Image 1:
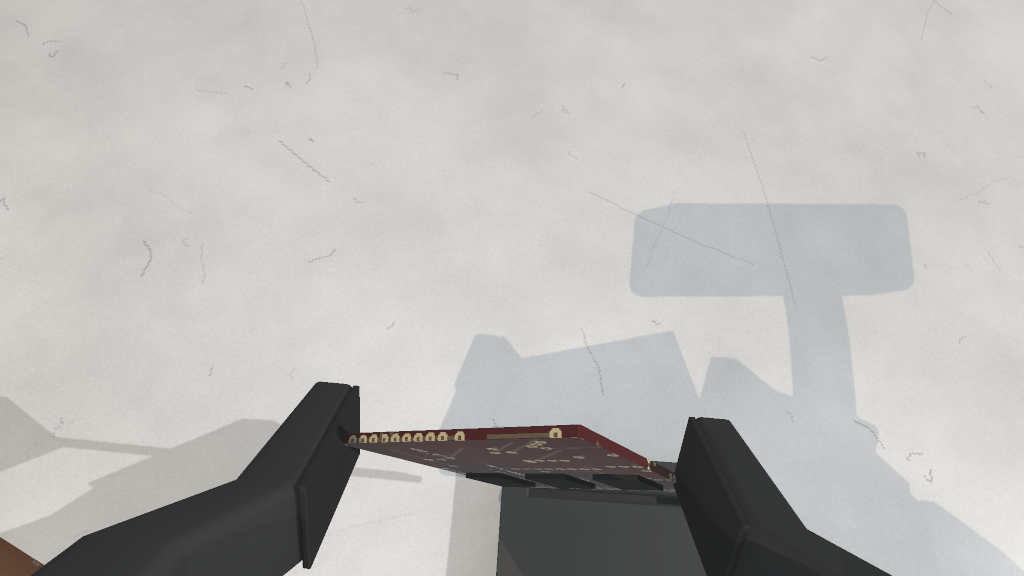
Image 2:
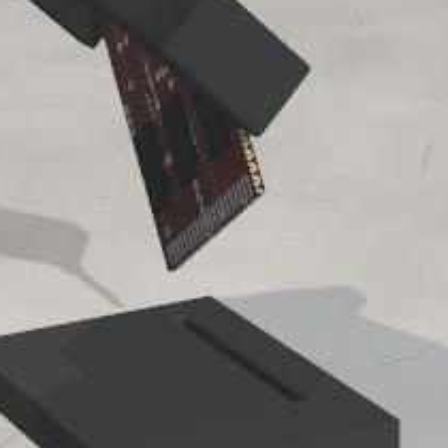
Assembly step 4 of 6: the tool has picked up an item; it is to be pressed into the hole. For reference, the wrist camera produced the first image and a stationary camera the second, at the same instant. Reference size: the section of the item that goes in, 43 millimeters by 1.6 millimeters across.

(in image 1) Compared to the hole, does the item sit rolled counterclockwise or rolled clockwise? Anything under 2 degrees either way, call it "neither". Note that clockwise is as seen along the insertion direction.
neither
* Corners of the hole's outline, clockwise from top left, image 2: (174,317), (185,315), (307,398), (295,400)
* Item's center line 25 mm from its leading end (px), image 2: (176,96)
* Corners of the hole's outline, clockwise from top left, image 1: (529,485), (697,497), (698,506), (528,494)
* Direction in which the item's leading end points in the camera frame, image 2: [0.24, 0.90, -0.36]
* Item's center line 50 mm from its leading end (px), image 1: (469,443)
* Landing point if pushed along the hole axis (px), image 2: (218,340)
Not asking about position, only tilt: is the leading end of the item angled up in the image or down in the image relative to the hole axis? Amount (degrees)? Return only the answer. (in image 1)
Down, 3 degrees
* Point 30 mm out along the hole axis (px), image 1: (647,485)
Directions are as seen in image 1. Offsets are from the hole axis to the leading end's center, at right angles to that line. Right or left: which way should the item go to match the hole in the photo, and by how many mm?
Right, 8 mm
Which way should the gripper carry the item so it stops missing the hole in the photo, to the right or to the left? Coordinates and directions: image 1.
It should carry it to the right.
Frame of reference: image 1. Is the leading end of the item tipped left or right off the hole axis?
Right
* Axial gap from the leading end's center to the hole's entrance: 19 mm
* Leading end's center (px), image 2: (215,233)
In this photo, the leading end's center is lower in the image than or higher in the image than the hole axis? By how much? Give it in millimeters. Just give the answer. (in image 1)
Higher, 1 mm
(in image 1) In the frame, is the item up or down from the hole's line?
It's up from the line in the frame.
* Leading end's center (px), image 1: (598,485)
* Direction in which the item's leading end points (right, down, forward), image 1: [0.51, 0.40, 0.77]
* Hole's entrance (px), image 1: (613,496)
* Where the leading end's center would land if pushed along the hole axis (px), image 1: (583,492)
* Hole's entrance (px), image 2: (238,356)
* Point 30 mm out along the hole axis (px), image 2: (233,184)
